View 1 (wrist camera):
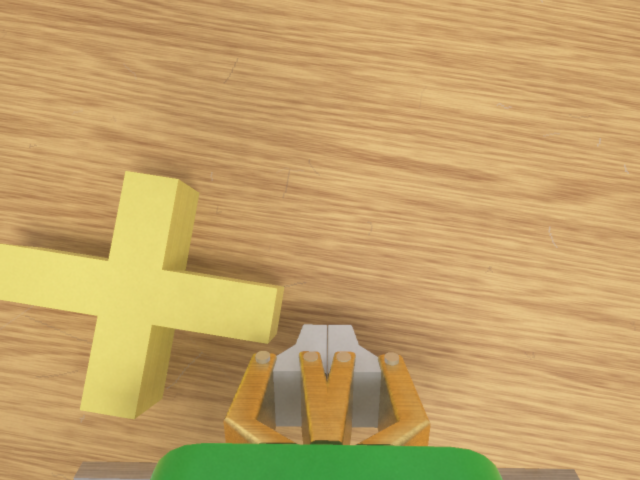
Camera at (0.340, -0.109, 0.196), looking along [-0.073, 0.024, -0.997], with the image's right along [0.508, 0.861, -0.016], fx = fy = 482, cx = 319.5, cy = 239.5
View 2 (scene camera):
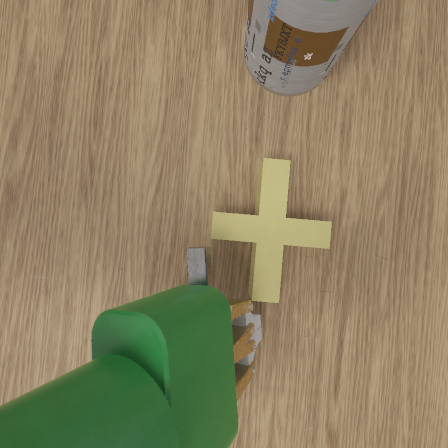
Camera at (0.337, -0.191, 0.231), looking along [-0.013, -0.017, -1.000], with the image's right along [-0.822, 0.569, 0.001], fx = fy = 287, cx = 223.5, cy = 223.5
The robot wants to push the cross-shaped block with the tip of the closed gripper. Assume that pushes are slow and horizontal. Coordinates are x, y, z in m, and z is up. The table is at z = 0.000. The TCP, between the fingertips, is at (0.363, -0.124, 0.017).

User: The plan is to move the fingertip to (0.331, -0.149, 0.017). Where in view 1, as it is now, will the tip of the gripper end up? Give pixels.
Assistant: (223, 309)

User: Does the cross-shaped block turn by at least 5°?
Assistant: No.

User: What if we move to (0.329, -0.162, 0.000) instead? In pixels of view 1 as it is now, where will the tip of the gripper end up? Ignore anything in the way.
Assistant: (203, 319)

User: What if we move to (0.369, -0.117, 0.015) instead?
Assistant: (350, 354)

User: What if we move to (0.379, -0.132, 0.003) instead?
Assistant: (329, 391)

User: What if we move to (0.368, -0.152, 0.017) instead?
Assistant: (266, 402)

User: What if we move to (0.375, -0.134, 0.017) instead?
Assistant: (320, 394)

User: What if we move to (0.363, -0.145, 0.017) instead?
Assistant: (276, 381)
